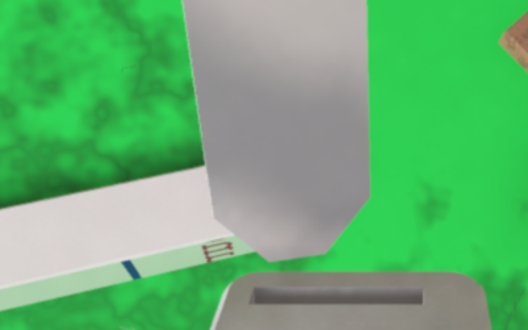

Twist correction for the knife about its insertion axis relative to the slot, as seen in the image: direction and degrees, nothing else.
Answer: clockwise 18°
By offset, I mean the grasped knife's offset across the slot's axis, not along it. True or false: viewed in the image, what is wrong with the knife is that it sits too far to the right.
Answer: False
